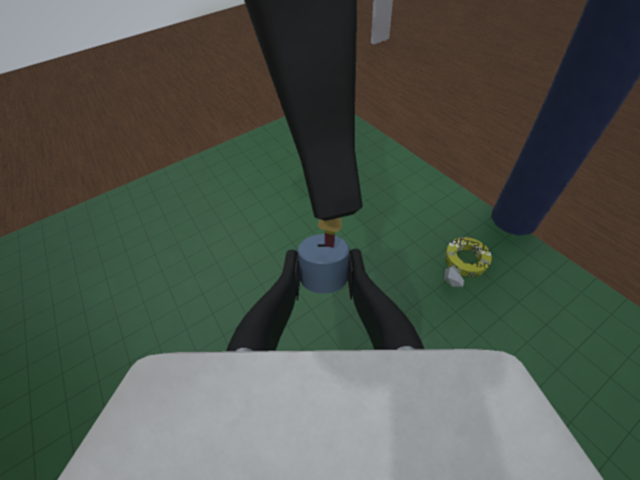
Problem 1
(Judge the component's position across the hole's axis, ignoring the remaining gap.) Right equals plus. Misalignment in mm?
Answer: 3 mm
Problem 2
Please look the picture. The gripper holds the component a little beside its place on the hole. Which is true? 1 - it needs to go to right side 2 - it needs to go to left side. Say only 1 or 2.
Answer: 2
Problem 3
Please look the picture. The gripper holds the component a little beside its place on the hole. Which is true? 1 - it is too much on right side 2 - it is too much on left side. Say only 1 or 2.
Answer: 1
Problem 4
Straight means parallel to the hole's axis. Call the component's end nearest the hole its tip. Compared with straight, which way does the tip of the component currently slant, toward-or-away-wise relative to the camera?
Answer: Away from the camera
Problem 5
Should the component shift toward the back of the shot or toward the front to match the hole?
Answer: Toward the back
